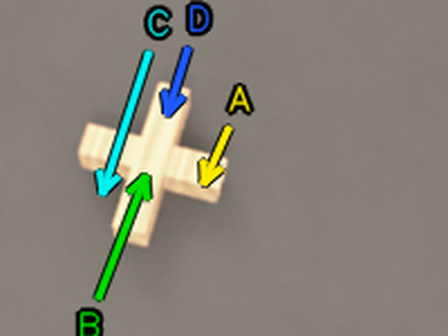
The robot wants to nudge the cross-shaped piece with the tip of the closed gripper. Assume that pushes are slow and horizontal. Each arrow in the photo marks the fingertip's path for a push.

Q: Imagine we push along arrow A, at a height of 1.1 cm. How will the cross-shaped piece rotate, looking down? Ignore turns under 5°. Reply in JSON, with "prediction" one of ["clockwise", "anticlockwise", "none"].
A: {"prediction": "clockwise"}

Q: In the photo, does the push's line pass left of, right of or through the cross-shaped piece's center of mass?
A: Right of it

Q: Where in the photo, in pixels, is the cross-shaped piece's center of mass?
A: [152, 163]

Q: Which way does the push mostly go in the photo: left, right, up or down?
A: down

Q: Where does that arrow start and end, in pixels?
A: From [228, 128] to [204, 182]
